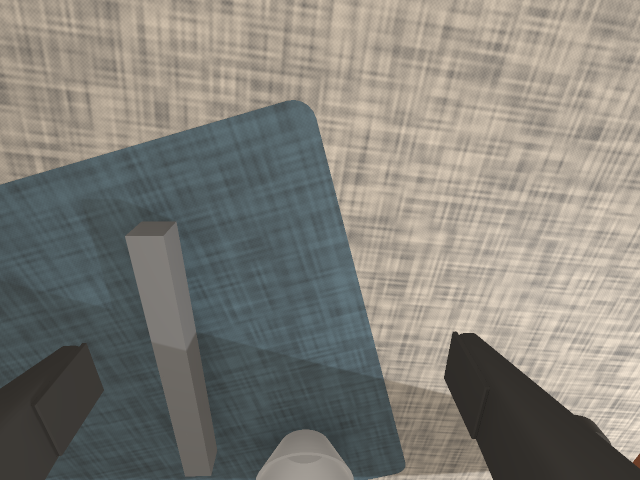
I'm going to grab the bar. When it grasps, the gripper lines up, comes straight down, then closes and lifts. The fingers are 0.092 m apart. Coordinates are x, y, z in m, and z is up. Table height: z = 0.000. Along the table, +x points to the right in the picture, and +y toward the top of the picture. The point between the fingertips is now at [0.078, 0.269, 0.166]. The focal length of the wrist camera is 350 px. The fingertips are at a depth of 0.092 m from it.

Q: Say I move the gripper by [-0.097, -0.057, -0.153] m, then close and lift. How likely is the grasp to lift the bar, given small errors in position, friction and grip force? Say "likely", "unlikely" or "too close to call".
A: likely

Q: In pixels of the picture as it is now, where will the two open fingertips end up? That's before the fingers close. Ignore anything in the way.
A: [95, 269] and [224, 266]

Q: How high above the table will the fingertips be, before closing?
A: 0.013 m

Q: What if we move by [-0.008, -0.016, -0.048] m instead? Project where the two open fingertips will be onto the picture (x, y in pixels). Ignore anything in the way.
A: [151, 307] and [379, 300]

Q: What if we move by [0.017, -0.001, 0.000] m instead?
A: [164, 369] and [509, 357]

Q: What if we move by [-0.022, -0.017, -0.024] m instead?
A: [82, 353] and [352, 344]

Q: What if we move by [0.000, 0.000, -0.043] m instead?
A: [159, 279] and [405, 272]

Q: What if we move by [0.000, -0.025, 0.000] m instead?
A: [119, 432] and [434, 420]

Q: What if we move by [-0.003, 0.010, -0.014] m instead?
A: [102, 301] and [424, 292]

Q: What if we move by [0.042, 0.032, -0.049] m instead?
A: [270, 190] and [527, 185]

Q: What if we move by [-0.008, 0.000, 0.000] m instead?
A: [63, 367] and [417, 355]
